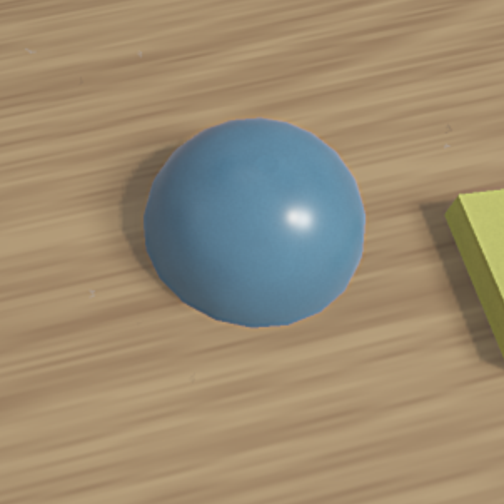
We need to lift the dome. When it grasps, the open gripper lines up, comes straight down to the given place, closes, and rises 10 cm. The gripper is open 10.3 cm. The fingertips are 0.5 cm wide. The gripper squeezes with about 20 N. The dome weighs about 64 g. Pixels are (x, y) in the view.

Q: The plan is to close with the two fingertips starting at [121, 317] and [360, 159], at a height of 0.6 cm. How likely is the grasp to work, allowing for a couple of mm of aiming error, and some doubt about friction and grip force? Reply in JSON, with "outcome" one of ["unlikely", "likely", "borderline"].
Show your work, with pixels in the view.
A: Way in: clear.
The fingers overlap it by 3.1 cm from their tips.
Width at the pads: 7.3 cm
Once gripped, the pads press on it about 15° from head-on.
Weight: about 64 g
Center of mass: [256, 205], 0.4 cm horizontally from the middle of where it's gripped
The pads can hold that.
Answer: {"outcome": "likely"}
